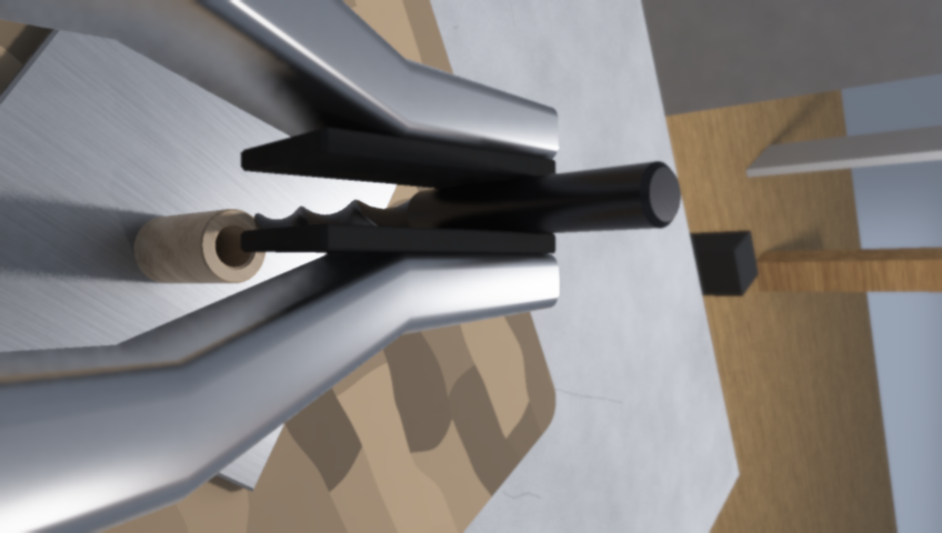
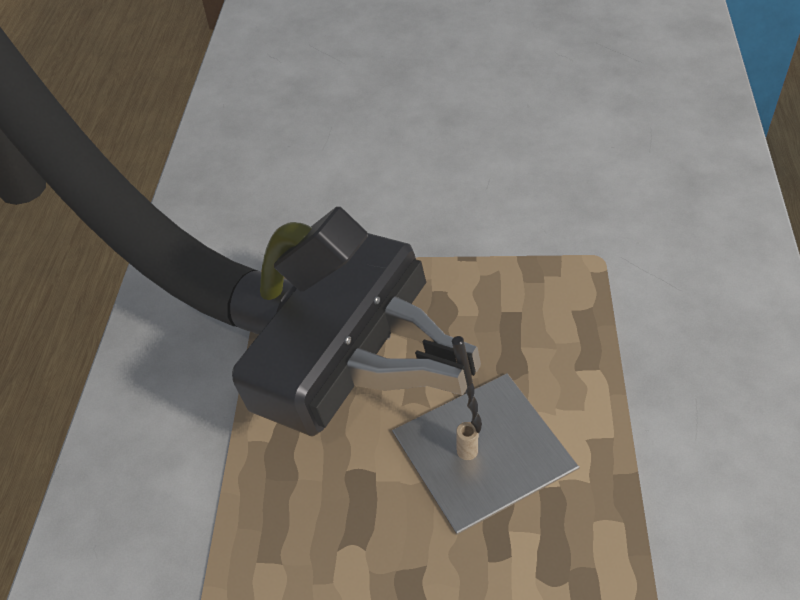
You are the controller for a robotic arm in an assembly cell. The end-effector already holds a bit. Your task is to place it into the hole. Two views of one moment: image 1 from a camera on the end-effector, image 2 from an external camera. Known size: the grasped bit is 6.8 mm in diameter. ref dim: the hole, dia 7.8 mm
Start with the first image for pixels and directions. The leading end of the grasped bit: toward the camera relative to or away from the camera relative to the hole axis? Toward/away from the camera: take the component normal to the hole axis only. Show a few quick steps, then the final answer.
The first image: leading end at x=266, y=228, hole at x=235, y=246
The second image: leading end at x=477, y=429, hole at x=467, y=430
Let g be the gap along the axis, d the offset away from the first image's camera, and s the offset downward in the first image
s ≈ -2.9 mm
In the first image it looks 5.7 mm out along the axis: 0.54 g + 0.84 d + 0.02 s = 5.7
In the second image it looks 1.2 mm out along the axis: 0.52 g - 0.32 d - 0.79 s = 1.2
Solving: g = 1.5 mm, d = 5.9 mm
=> Away
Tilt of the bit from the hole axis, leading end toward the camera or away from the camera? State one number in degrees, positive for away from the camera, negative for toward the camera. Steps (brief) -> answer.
If it were straight, the bit would be seen about 35° from end-on
It's seen about 26° from end-on
Its rear end leans 35 - 26 = 9° toward the camera, so its leading end points away from the camera
=> +9
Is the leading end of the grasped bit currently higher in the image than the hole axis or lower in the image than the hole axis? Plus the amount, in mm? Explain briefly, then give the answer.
Leading end at x=266, y=228, hole at x=235, y=246
Gap along the axis ≈ 1.4 mm
Pushed straight in, it lands at x=261, y=228
Its miss has a component of 15.8 px up in the image
Scale that way ≈ 5.39 px/mm
Offset = 15.8 / 5.39 = 2.9 mm
=> 2.9 mm higher
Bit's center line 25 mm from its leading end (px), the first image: x=336, y=222
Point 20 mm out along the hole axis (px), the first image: x=303, y=242
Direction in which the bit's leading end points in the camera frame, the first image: [-0.67, 0.00, 0.74]
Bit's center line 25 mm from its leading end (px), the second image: x=472, y=405
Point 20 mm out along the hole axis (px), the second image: x=467, y=413
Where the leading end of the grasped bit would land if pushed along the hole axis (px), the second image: x=477, y=430
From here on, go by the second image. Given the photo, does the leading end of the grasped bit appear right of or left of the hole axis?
Right
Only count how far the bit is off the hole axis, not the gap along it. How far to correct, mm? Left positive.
6.6 mm
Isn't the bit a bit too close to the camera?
No
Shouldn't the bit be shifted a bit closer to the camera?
Yes
